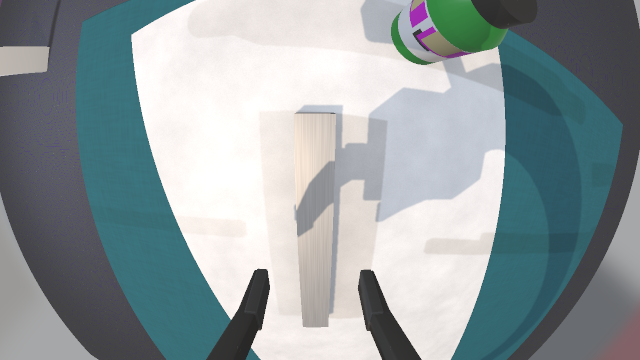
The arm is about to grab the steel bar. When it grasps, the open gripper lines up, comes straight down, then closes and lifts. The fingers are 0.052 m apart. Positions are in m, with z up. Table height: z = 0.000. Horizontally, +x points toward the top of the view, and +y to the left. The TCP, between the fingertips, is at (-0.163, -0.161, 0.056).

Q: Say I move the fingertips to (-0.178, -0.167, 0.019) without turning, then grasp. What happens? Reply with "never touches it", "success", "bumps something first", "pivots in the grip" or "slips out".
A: never touches it

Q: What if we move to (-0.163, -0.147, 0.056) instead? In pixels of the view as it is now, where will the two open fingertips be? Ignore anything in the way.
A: (247, 277) and (336, 280)

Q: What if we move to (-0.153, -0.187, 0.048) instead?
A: (314, 258) and (401, 255)

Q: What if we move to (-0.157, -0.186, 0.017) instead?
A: (313, 235) and (385, 234)

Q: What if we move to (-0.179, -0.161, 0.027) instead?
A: (277, 267) and (350, 268)
